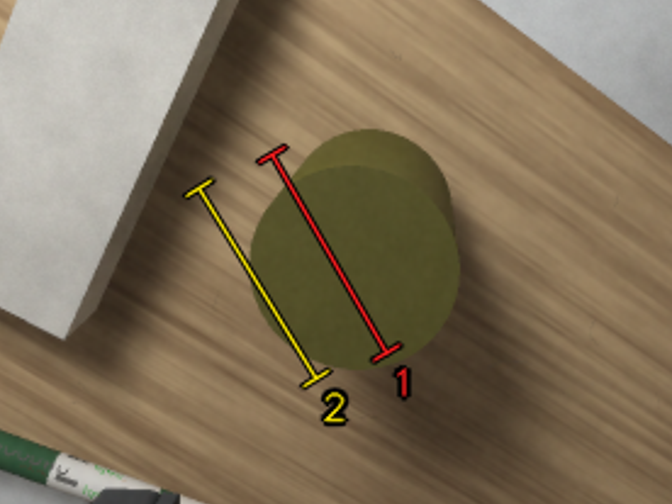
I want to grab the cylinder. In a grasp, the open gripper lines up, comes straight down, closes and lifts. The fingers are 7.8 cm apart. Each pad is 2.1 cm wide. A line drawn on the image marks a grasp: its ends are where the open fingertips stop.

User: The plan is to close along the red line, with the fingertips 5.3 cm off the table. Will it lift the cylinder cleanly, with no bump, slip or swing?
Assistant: Yes.
